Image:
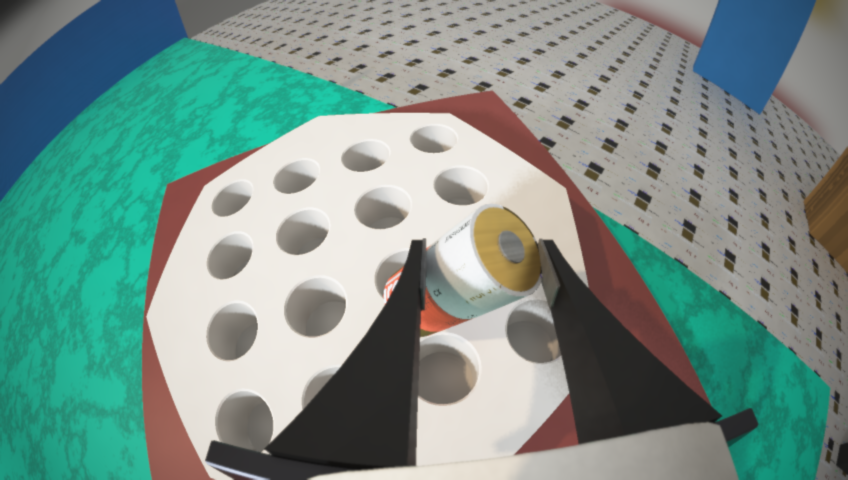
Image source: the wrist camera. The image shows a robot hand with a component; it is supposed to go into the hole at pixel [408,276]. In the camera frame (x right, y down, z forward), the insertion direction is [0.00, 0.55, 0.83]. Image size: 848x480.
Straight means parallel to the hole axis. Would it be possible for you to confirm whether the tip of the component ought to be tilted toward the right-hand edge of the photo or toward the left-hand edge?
It ought to be tilted toward the right-hand edge.
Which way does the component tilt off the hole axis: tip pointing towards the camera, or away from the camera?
Away
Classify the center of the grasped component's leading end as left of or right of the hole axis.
Right
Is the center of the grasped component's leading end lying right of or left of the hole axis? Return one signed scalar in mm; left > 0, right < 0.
-2.1
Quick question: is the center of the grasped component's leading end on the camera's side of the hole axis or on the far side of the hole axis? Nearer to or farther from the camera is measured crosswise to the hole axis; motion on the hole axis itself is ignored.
Camera's side
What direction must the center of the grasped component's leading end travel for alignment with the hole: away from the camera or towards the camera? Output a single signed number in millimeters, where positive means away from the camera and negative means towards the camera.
24.2
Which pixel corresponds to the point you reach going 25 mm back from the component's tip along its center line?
(447, 284)
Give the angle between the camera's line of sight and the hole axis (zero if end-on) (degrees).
29
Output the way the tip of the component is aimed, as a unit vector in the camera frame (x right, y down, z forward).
[-0.54, 0.41, 0.73]
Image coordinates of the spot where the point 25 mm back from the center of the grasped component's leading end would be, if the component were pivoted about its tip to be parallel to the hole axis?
(412, 275)
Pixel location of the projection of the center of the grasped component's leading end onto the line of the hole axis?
(405, 257)
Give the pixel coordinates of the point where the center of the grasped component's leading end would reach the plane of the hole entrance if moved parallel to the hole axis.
(418, 317)
